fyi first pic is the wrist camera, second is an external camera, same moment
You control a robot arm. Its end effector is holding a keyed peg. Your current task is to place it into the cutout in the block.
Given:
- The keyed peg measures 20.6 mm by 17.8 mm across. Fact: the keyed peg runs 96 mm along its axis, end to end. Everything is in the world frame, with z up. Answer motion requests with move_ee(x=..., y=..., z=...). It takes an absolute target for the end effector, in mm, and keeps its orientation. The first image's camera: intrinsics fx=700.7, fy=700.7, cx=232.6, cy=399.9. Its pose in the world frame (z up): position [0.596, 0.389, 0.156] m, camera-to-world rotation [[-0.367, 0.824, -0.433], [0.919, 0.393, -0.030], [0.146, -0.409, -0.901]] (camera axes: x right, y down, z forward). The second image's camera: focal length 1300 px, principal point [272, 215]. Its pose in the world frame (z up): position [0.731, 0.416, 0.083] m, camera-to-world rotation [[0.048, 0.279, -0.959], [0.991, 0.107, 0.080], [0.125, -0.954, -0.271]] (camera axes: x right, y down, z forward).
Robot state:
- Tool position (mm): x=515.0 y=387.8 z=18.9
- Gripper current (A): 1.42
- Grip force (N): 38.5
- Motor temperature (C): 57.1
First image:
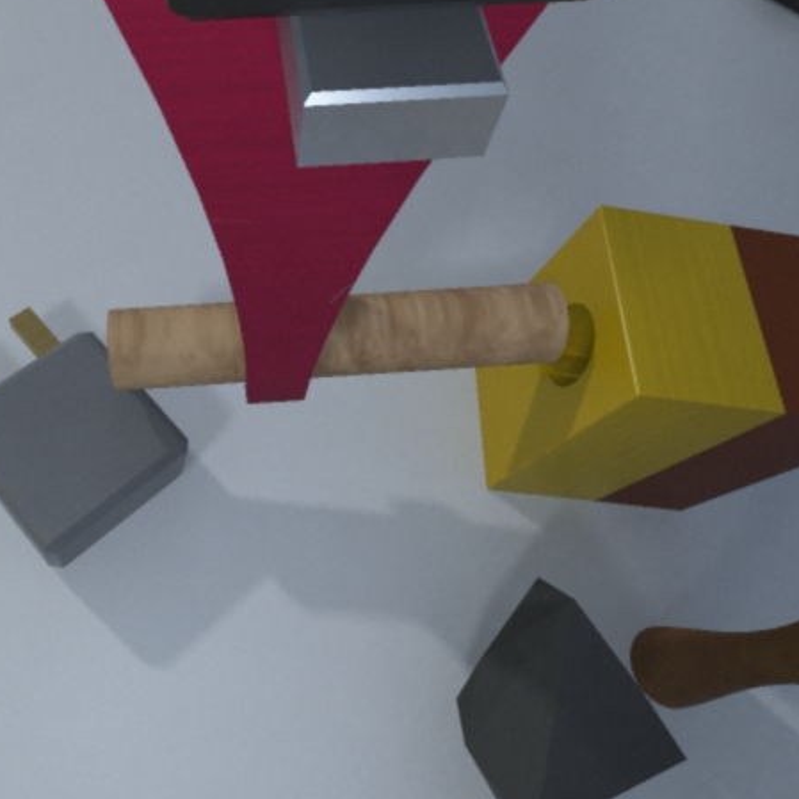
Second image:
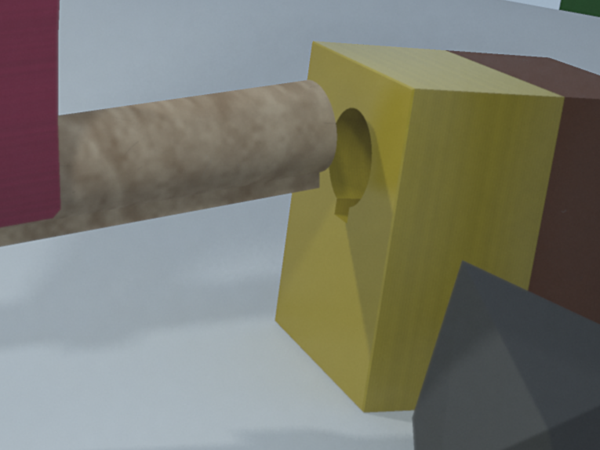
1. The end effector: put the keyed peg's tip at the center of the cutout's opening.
move_ee(x=513.9, y=395.8, z=13.4)
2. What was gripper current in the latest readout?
1.42 A
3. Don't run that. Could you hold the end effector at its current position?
move_ee(x=515.0, y=387.8, z=18.9)
